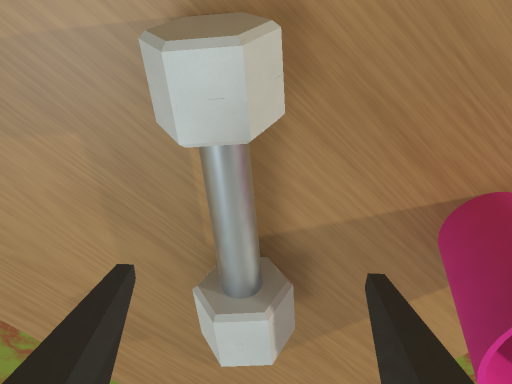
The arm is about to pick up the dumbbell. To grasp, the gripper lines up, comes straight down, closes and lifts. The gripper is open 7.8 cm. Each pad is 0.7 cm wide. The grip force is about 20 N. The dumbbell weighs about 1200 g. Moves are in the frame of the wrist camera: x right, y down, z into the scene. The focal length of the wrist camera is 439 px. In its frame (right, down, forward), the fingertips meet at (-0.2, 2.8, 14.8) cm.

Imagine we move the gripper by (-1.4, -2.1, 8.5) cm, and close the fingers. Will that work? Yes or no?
Yes
